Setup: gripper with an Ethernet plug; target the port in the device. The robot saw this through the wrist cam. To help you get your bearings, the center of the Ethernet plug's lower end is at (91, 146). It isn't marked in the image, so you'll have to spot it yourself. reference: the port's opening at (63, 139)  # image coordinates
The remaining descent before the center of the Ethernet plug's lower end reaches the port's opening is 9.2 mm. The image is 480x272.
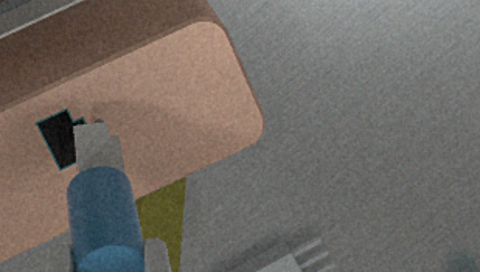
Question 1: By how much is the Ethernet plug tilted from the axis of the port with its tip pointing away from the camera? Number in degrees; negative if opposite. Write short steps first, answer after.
Tip at (91, 146)
30 mm back along its center line: (109, 267)
If it were straight, that would be at (104, 240)
The difference has a component of 29.8 px farther from the camera
At about 5.47 px/mm, that's 29.8 / 5.47 = 5.4 mm
Its back end leans asin(5.4 / 30) = 10° that way, so its tip points closer to the camera
=> -10
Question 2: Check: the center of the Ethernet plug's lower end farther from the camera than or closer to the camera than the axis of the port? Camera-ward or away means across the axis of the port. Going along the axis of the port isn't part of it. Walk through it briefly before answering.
Tip at (91, 146), port at (63, 139)
Gap along the axis ≈ 9.2 mm
Pushed straight in, it lands at (88, 124)
Its miss has a component of 11.6 px closer to the camera
Scale that way ≈ 4.33 px/mm
Offset = 11.6 / 4.33 = 2.7 mm
=> Closer
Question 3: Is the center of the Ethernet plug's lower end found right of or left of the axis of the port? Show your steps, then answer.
Tip at (91, 146), port at (63, 139)
Gap along the axis ≈ 9.2 mm
Pushed straight in, it lands at (88, 124)
Its miss has a component of 26.6 px right
Scale that way ≈ 4.71 px/mm
Offset = 26.6 / 4.71 = 5.6 mm
=> Right
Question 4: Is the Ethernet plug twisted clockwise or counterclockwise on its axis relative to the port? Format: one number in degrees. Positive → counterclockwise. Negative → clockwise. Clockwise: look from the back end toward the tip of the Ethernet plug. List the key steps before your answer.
Across its tip, its midline runs from (69, 149) to (113, 144)
Matched to the port, that would run from (71, 155) to (111, 138)
So it's rolled about 20° clockwise
=> -20
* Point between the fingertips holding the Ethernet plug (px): (108, 256)
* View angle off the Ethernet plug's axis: 40°
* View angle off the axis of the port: 28°
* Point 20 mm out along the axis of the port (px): (66, 192)
